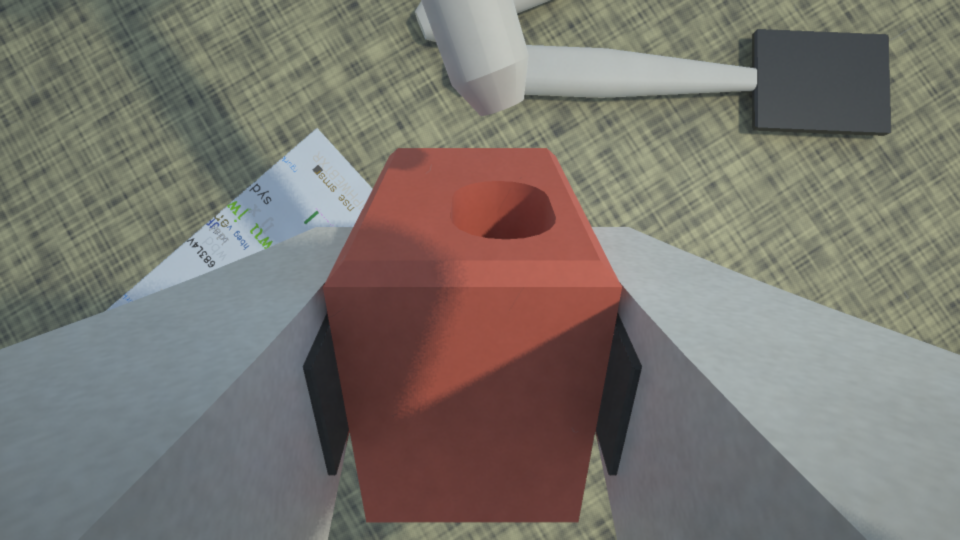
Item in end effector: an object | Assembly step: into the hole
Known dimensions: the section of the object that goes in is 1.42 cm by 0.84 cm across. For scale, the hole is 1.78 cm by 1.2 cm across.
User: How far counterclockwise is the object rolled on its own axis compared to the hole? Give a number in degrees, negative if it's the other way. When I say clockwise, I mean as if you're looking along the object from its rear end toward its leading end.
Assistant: 1
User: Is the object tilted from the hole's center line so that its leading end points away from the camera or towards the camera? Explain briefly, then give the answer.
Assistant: If it were straight, the object would be seen about 79° from end-on
It's seen about 83° from end-on
Its rear end leans 83 - 79 = 4° away from the camera, so its leading end points towards the camera
So: towards
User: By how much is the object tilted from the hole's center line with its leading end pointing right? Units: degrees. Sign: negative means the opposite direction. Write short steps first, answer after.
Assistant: Leading end at [500, 105]
10 mm back along its center line: [469, 10]
If it were straight, that would be at [503, 3]
The difference has a component of 33.9 px left
At about 9.7 px/mm, that's 33.9 / 9.7 = 3.5 mm
Its rear end leans asin(3.5 / 10) = 20° that way, so its leading end points right
So: 20
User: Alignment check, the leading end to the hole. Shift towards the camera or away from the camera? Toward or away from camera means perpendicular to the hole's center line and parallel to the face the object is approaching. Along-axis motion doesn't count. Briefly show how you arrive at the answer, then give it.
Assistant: Leading end at [500, 105], hole at [501, 206]
Gap along the axis ≈ 11.2 mm
Pushed straight in, it lands at [498, 198]
Its miss has a component of 7.7 px away from the camera
Scale that way ≈ 3.1 px/mm
Offset = 7.7 / 3.1 = 2.5 mm
So: towards
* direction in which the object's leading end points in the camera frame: [0.35, 0.85, 0.41]
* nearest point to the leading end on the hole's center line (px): [504, 109]
